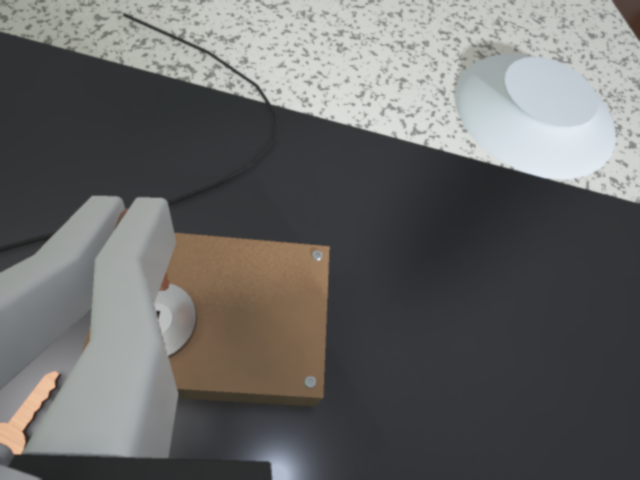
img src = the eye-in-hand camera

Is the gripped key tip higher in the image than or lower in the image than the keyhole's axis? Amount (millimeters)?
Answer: higher, 9.6 mm

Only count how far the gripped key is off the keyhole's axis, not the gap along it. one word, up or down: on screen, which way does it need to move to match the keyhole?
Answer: down

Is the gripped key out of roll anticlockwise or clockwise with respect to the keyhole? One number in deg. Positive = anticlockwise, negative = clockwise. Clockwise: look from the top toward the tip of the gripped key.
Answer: 1.1

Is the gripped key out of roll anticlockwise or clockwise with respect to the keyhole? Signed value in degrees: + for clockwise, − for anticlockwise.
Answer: -1.1

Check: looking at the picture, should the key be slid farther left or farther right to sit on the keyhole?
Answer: Farther left

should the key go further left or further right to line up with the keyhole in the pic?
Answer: further left

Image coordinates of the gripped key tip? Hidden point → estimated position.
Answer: (165, 285)

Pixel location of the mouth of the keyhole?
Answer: (154, 319)

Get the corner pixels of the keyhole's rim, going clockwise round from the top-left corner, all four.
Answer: (153, 310), (160, 310), (156, 329), (148, 328)

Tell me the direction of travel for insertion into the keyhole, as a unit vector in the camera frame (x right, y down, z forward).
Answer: [-0.10, 0.45, 0.89]

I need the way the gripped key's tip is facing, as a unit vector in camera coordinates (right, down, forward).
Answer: [-0.03, 0.50, 0.86]

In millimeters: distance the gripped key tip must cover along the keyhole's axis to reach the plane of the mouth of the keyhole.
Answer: 13.6 mm

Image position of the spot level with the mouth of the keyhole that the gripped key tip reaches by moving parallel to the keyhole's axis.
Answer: (173, 297)

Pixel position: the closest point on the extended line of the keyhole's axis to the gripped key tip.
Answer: (145, 309)
